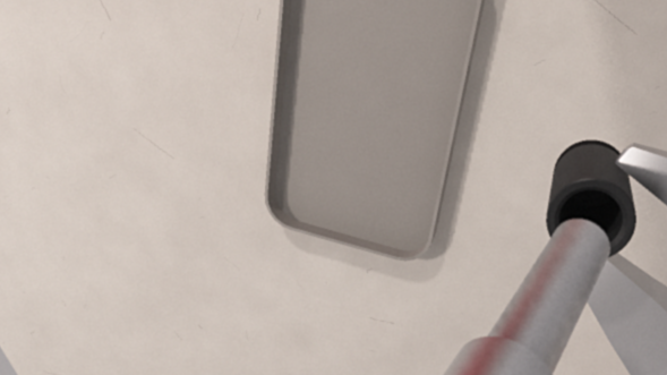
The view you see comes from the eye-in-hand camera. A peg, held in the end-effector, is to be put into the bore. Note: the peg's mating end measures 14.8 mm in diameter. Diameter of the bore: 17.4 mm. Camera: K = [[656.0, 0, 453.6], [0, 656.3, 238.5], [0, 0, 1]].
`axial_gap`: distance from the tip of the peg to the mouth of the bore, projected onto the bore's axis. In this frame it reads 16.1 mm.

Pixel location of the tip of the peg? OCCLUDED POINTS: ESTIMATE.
(581, 243)
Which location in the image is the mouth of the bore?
(590, 221)
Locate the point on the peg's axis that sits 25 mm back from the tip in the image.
(552, 295)
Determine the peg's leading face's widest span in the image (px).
51
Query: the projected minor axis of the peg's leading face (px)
42
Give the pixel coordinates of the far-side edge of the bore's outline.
(590, 249)
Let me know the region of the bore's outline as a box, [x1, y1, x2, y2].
[558, 191, 623, 249]
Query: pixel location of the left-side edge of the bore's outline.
(558, 221)
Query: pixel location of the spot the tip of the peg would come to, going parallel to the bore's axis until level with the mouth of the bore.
(582, 220)
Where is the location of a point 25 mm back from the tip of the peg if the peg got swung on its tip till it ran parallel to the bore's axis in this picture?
(580, 287)
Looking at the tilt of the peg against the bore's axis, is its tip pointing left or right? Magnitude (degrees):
14° right
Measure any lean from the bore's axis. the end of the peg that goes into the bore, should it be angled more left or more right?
left
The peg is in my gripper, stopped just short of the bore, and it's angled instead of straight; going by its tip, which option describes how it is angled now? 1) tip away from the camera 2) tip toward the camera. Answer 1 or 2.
2
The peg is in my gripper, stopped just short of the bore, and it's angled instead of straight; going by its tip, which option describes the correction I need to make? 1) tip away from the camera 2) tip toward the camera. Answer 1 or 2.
1
